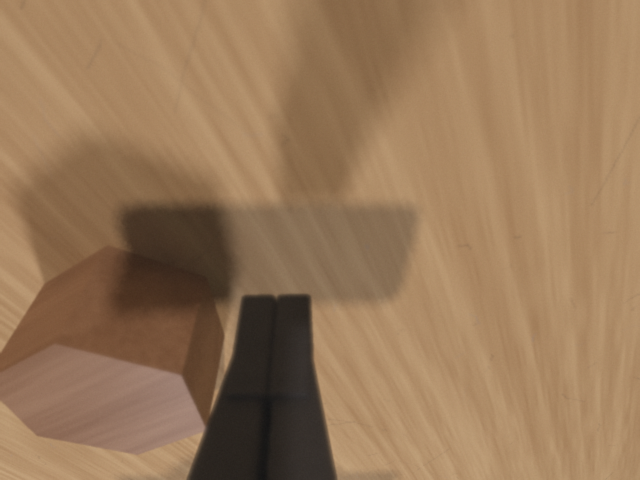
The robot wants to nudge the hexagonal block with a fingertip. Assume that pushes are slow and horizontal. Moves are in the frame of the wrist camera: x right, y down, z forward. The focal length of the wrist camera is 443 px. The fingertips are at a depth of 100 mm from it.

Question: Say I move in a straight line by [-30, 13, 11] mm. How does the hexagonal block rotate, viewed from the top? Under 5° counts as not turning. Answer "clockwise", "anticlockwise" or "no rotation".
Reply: no rotation

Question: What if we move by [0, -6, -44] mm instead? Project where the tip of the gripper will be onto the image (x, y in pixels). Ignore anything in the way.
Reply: [247, 345]

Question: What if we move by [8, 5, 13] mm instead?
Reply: [316, 333]

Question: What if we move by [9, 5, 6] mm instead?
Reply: [320, 339]

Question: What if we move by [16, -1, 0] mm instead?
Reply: [350, 318]
